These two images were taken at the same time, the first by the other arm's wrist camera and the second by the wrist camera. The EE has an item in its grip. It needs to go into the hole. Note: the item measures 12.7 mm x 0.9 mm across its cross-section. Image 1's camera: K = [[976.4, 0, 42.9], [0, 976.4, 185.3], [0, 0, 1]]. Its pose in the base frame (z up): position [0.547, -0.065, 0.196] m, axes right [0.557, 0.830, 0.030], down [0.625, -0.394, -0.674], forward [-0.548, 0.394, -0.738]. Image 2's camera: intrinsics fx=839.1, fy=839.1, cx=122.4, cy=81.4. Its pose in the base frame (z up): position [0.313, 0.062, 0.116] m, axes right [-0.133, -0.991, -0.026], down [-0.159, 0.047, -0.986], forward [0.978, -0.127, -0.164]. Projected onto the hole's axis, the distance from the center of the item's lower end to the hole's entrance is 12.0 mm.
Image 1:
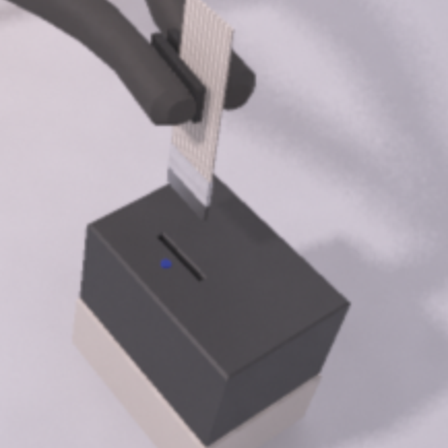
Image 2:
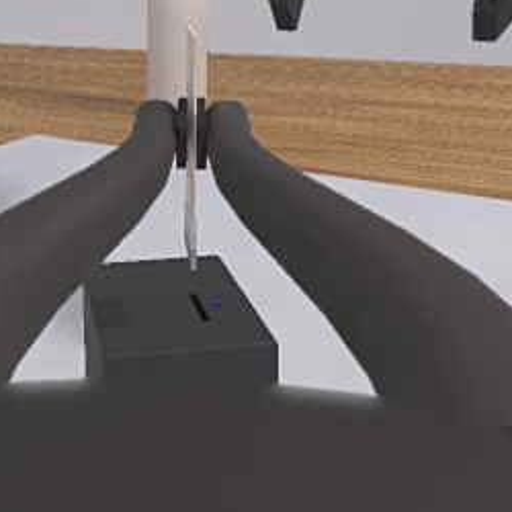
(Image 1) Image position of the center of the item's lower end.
(186, 199)
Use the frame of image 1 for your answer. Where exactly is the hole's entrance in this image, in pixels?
(180, 256)
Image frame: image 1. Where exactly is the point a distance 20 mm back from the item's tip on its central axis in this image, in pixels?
(196, 119)
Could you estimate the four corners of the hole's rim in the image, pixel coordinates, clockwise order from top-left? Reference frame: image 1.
(157, 236), (162, 233), (205, 277), (199, 280)
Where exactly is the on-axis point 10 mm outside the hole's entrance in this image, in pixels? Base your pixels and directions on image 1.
(188, 223)
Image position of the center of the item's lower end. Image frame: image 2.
(190, 255)
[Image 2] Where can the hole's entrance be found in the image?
(198, 305)
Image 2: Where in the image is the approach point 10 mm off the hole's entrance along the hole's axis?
(198, 257)
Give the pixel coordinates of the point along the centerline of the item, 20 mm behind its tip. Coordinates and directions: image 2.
(190, 154)
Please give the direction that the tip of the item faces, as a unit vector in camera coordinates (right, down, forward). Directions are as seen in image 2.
[0.01, 0.97, 0.24]
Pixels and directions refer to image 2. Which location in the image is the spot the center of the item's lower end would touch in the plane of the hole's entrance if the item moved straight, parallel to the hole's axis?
(191, 314)
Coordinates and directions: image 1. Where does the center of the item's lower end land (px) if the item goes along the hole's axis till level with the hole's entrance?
(178, 239)
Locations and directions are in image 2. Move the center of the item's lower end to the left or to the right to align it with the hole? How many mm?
Right, 1.5 mm
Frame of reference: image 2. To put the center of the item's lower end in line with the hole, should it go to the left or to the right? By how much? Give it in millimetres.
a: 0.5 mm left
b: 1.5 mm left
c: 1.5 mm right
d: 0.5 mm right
c
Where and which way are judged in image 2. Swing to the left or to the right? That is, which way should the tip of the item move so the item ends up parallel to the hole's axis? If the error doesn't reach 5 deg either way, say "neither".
neither
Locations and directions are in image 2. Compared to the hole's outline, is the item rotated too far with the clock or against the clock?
with
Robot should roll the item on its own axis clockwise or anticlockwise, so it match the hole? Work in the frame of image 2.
anticlockwise
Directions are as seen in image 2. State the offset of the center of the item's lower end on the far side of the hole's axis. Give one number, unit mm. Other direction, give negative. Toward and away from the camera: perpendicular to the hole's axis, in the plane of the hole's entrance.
-4.1
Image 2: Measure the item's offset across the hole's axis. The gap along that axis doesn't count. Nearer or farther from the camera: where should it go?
farther
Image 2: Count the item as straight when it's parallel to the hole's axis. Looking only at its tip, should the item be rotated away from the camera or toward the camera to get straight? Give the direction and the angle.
Toward the camera, 4°
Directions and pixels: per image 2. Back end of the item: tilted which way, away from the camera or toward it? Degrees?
Toward the camera, 4°
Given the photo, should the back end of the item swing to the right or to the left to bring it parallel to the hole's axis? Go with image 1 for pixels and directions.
Right
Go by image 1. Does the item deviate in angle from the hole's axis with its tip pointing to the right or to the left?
Right
